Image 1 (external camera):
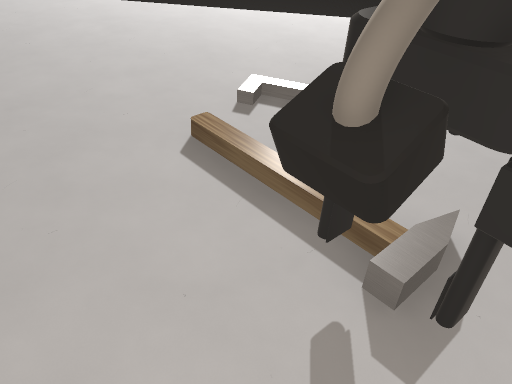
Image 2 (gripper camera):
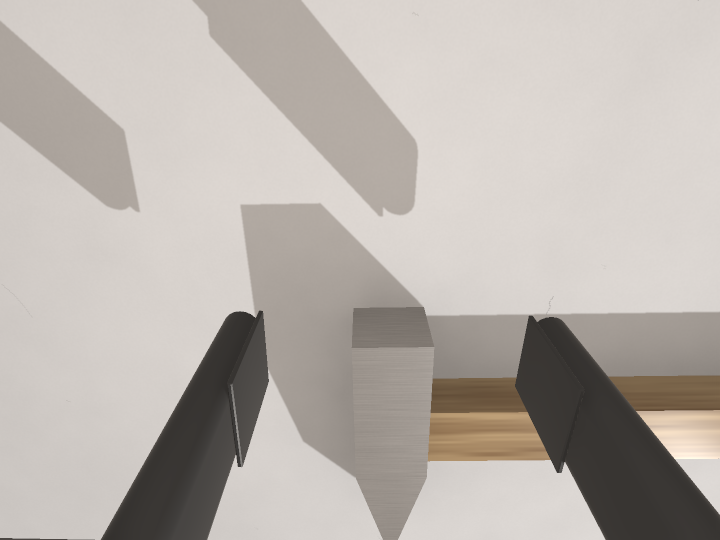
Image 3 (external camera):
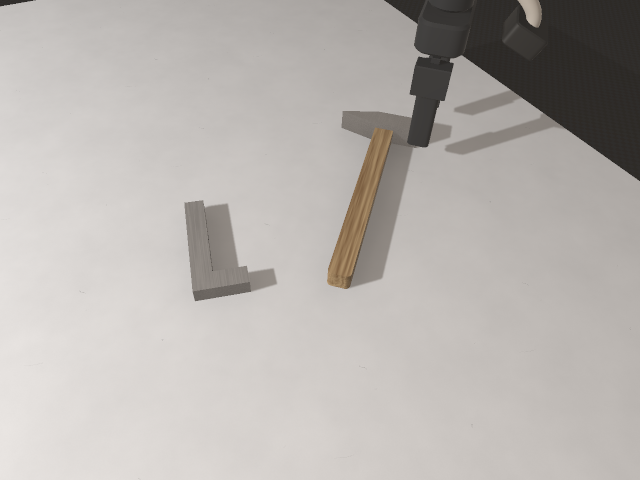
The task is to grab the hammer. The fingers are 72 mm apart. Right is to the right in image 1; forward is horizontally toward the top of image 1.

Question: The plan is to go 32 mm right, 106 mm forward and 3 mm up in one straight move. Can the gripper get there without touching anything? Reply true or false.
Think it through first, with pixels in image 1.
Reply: Path of the gripper's tip: (386, 268) to (395, 168)
Height above the table: 28 mm to 31 mm
Nothing is in the way.
Answer: true
